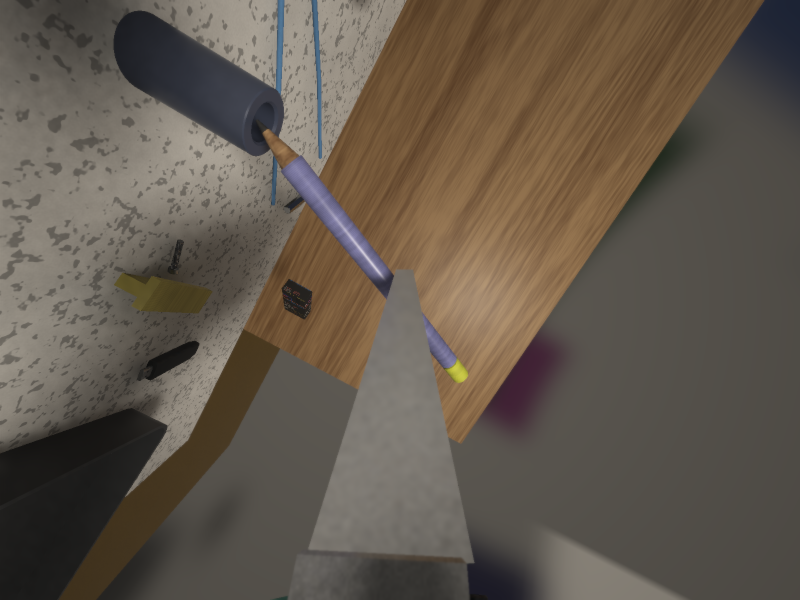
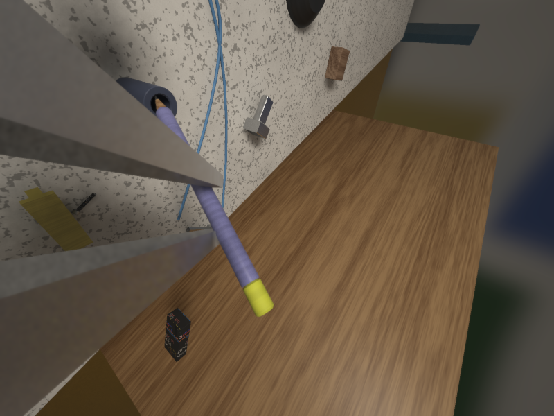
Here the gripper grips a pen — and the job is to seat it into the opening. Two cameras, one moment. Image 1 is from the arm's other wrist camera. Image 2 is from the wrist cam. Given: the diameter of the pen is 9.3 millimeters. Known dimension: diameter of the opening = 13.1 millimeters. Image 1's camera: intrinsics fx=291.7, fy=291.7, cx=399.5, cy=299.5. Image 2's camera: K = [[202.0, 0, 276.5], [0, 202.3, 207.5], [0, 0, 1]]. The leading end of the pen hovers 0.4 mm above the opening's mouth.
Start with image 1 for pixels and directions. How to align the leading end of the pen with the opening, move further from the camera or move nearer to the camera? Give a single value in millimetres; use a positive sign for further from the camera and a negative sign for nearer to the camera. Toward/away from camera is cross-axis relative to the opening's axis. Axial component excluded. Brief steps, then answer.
Image 1: leading end at (256, 120), opening at (265, 124)
Image 2: leading end at (155, 97), opening at (161, 105)
Let g be the gap along the axis, d the offset away from image 1's camera, and s the offset downward in image 1
s ≈ 0.2 mm
In image 1 it looks -2.7 mm out along the axis: 0.88 g + 0.48 d = -2.7
In image 2 it looks -3.9 mm across the axis (down is positive): 0.65 d + 0.76 s = -3.9
Solving: g = 0.3 mm, d = -6.2 mm
Final answer: 6.2
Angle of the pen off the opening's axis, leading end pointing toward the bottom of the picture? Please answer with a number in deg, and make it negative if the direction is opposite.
-25
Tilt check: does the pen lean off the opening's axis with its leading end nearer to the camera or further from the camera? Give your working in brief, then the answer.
If it were straight, the pen would be seen about 60° from end-on
It's seen about 79° from end-on
Its back end leans 79 - 60 = 19° further from the camera, so its leading end points nearer to the camera
Final answer: nearer
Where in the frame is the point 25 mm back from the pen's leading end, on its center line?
(310, 187)
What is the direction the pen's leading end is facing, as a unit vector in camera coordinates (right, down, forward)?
[-0.55, -0.69, -0.46]
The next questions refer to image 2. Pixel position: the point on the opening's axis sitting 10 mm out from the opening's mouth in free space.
(170, 108)
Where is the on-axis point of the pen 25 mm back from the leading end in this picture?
(169, 124)
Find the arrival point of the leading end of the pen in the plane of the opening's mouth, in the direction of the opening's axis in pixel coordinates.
(155, 96)
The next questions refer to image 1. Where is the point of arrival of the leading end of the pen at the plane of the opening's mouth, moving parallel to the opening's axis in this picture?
(255, 119)
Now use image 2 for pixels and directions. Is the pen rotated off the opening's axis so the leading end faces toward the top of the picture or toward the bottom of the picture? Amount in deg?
up, 30°
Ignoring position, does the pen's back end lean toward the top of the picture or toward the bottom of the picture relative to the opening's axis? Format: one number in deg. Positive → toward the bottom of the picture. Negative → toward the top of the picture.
30
